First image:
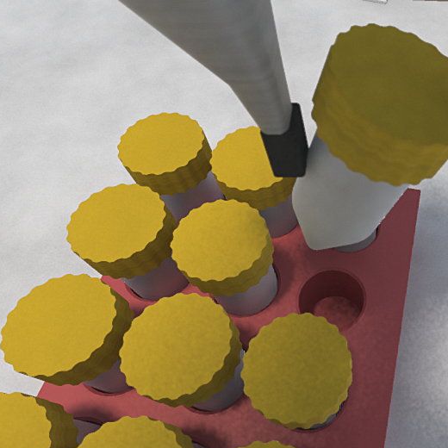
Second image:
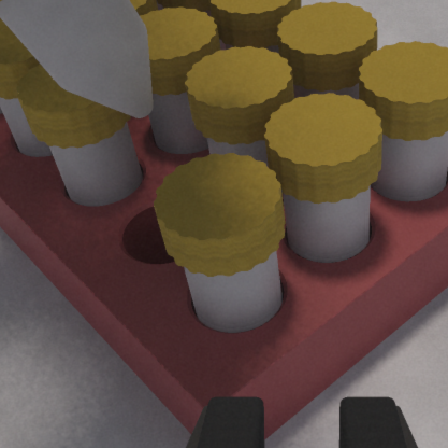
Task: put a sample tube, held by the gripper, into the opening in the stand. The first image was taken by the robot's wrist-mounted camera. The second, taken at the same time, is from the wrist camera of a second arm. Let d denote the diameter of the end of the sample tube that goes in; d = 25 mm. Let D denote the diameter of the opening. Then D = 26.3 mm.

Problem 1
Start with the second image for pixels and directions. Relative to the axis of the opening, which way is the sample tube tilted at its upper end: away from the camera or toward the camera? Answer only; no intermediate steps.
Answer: toward

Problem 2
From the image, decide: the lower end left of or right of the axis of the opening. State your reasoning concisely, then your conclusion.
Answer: Lower end at (142, 108), opening at (164, 229)
Gap along the axis ≈ 44.1 mm
Pushed straight in, it lands at (174, 226)
Its miss has a component of 10.2 px right
Scale that way ≈ 3.3 px/mm
Offset = 10.2 / 3.3 = 3.1 mm
Answer: right

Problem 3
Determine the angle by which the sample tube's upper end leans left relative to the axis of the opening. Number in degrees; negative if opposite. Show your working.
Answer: Lower end at (142, 108)
30 mm back along its center line: (82, 28)
If it were straight, that would be at (113, 2)
The difference has a component of 36.9 px left
At about 4.42 px/mm, that's 36.9 / 4.42 = 8.3 mm
Its upper end leans asin(8.3 / 30) = 16° that way, so its lower end points right
Answer: 16

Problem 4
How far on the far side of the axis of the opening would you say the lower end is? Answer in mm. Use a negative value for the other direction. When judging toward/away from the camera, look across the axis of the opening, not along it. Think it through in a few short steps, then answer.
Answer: The second image: lower end at (142, 108), opening at (164, 229)
The first image: lower end at (315, 241), opening at (331, 298)
Let g be the gap along the axis, d the offset away from the second image's camera, and s the offset to the right in the second image
s ≈ 3.1 mm
In the second image it looks 32.1 mm out along the axis: 0.73 g + 0.69 d - 0.01 s = 32.1
In the first image it looks 18.5 mm out along the axis: 0.38 g - 0.66 d + 0.65 s = 18.5
Solving: g = 43.8 mm, d = 0.2 mm
Answer: 0.2

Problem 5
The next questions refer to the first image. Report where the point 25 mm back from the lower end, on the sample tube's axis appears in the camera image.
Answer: (340, 198)

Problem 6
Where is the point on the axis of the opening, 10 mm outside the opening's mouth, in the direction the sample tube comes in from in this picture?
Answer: (329, 288)

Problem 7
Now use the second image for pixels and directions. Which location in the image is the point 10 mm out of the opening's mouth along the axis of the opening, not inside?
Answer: (157, 206)

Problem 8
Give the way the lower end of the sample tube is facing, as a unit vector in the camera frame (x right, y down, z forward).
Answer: [0.27, 0.43, 0.86]

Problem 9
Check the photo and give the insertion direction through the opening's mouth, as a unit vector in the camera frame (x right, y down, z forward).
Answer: [0.06, 0.67, 0.74]

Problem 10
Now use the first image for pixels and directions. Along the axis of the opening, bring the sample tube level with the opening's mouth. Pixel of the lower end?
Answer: (324, 294)

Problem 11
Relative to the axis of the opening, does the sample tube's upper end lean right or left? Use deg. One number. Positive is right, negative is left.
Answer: 19
